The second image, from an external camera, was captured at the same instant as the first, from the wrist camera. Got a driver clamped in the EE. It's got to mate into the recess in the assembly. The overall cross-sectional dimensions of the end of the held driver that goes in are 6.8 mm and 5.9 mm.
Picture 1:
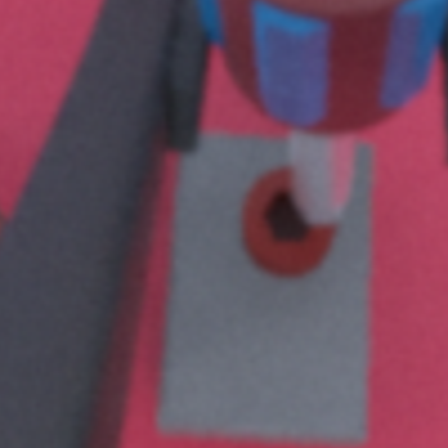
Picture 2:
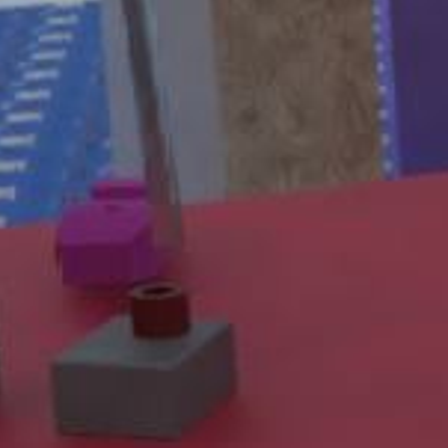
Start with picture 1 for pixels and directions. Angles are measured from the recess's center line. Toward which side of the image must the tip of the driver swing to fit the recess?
Left

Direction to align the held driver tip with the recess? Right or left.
Left

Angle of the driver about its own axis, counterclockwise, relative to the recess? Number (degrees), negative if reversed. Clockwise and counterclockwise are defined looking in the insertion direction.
6.4

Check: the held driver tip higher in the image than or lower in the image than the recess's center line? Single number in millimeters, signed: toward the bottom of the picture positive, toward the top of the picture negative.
-0.3

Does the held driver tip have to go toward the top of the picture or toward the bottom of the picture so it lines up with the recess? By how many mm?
Down, 0.3 mm
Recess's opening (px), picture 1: (290, 216)
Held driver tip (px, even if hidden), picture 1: (320, 199)
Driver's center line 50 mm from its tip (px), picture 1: (324, 103)
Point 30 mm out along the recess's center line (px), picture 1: (300, 168)
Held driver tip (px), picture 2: (170, 246)
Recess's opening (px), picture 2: (157, 290)
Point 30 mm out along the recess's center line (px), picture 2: (146, 156)
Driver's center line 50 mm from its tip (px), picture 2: (140, 19)
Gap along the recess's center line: 9.8 mm
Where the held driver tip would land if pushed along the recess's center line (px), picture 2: (173, 290)
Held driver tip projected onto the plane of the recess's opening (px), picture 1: (316, 213)

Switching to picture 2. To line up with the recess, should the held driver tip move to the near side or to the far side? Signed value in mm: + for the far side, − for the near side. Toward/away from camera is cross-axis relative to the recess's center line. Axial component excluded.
0.8

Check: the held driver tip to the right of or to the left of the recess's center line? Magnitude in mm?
Right, 3.4 mm

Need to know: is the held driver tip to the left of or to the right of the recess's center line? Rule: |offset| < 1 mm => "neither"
Right
